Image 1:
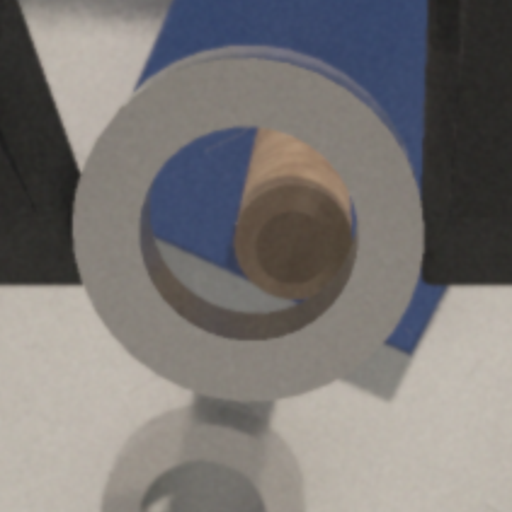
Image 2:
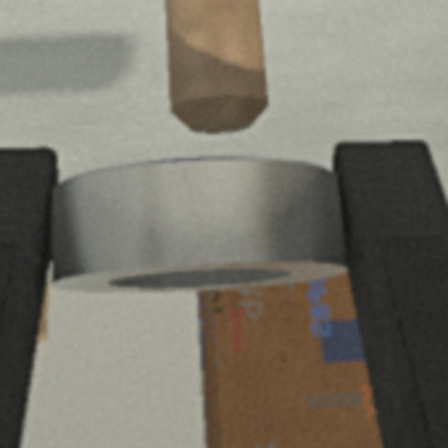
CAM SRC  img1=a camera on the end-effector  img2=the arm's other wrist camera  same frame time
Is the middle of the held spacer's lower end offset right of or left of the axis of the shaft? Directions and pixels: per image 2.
Left
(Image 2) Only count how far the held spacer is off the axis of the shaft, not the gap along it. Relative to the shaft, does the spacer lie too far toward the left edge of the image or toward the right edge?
It lies too far toward the left edge.
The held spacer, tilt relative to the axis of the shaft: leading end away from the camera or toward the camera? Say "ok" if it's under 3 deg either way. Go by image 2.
ok
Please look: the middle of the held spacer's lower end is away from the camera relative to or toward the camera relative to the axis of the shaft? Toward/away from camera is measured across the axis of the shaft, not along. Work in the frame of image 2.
Toward
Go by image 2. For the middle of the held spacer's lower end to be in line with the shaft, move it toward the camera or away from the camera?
Away
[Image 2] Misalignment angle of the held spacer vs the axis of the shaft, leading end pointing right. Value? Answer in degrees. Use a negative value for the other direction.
0
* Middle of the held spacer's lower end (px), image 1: [253, 213]
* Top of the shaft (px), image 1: [293, 248]
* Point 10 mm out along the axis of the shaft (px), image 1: [291, 276]
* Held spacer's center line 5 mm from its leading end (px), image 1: [251, 226]
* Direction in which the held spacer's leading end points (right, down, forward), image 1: [-0.03, -0.35, 0.93]
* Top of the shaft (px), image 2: [220, 126]
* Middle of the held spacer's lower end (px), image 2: [194, 184]
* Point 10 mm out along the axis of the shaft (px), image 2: [227, 226]
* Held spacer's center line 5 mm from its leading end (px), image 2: [197, 238]
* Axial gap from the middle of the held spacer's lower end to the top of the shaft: 6.5 mm
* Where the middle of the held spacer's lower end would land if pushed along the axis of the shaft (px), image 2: [191, 118]
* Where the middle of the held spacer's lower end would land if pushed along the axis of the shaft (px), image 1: [256, 197]
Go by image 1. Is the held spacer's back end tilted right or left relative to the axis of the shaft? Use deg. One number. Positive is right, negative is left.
0
